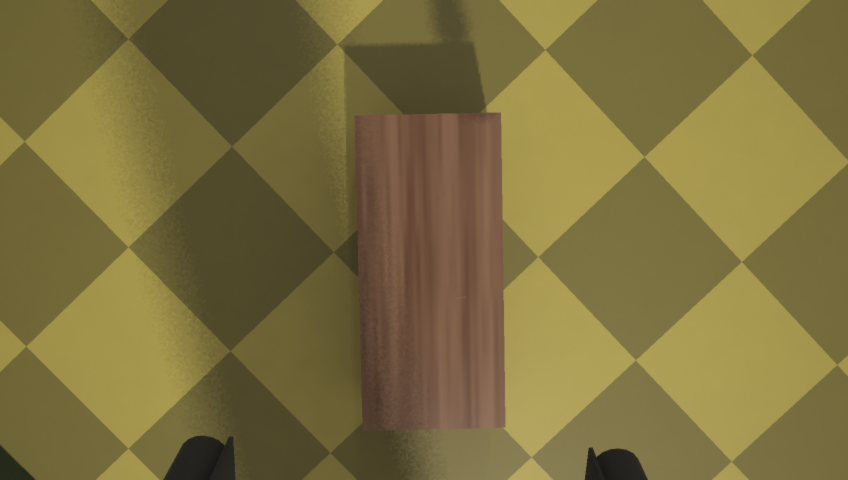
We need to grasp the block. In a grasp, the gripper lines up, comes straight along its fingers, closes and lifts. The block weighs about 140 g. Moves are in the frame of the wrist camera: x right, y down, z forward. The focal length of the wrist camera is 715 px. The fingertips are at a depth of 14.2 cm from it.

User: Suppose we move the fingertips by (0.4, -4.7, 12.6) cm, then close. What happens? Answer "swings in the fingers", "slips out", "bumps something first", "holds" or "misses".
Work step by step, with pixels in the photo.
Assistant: Open fingertips: (332, 229) and (519, 235)
Their height above the table: 2.5 cm
Way in: clear.
The fingers overlap it by 1.9 cm from their tips.
Width at the pads: 5.1 cm
Once gripped, the pads press on it head-on.
Weight: about 140 g
Center of mass: (430, 267)
The pads can hold that.
Answer: holds

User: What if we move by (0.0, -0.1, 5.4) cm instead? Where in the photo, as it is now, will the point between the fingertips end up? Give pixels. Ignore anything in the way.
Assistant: (414, 398)
